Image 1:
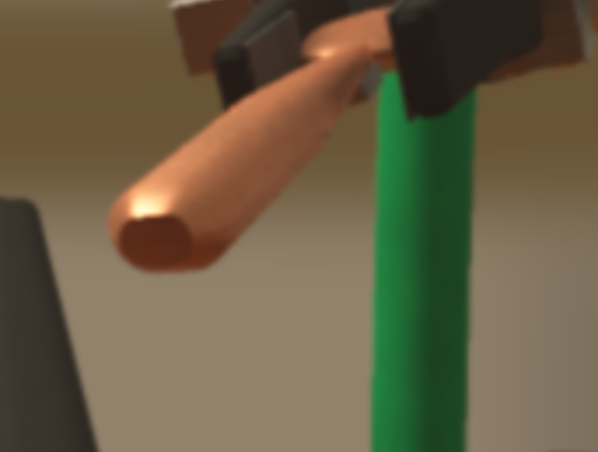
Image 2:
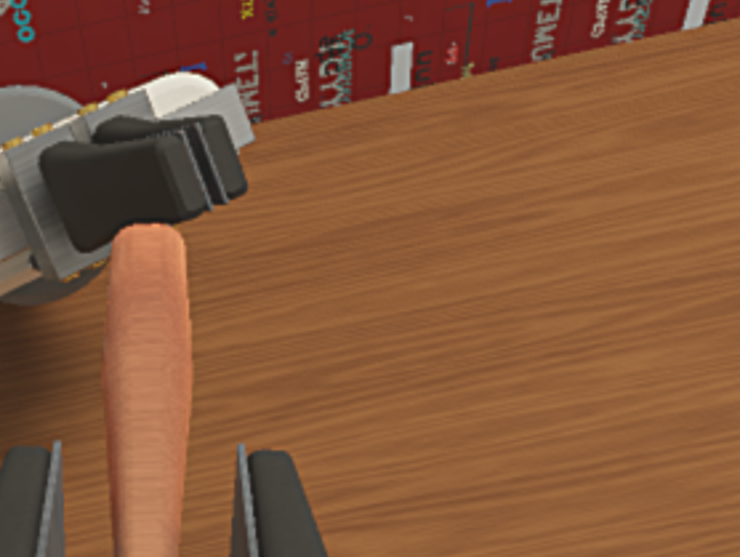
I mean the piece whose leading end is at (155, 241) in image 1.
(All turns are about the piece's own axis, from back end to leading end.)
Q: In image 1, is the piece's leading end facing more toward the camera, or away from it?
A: Toward
